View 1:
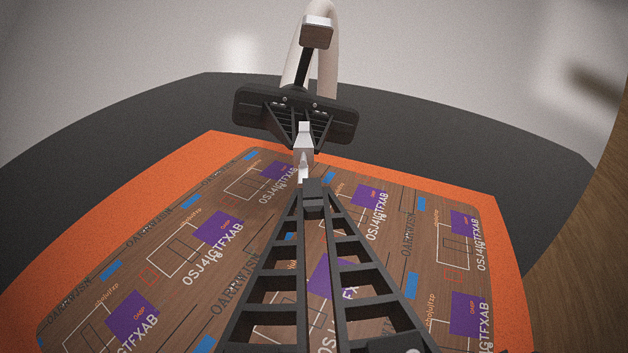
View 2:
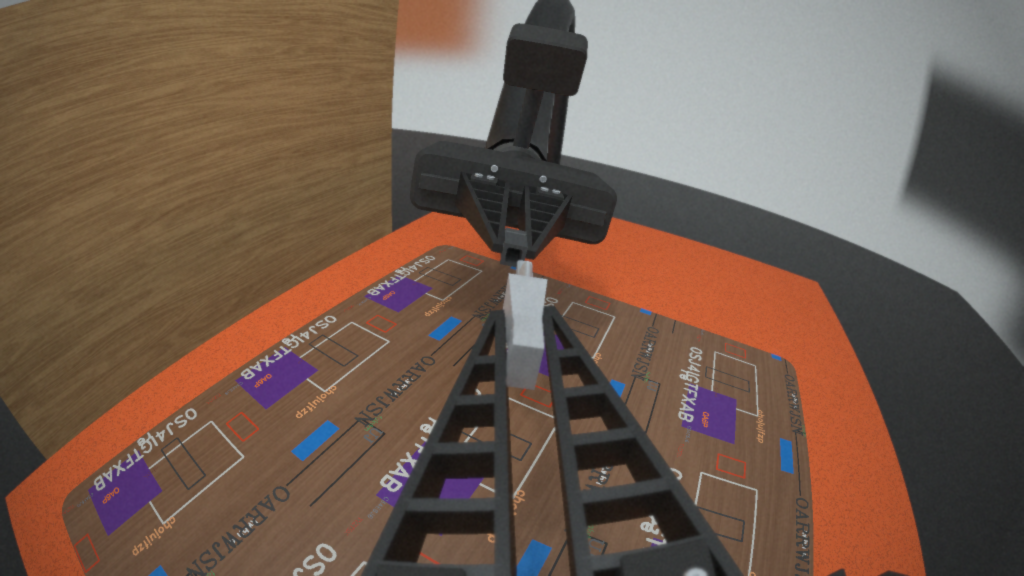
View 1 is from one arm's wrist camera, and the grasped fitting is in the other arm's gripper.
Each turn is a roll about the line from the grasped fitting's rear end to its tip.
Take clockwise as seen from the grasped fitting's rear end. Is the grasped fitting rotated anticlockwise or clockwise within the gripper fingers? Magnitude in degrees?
14° clockwise
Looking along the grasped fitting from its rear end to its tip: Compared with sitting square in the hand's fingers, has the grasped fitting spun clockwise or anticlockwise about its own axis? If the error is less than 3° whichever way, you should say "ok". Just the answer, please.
clockwise
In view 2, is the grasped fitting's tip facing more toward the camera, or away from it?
away
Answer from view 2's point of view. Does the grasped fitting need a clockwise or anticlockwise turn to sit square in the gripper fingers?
anticlockwise
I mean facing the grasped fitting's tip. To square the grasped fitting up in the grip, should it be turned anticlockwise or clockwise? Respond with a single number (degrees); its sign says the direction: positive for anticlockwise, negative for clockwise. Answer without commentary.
-14
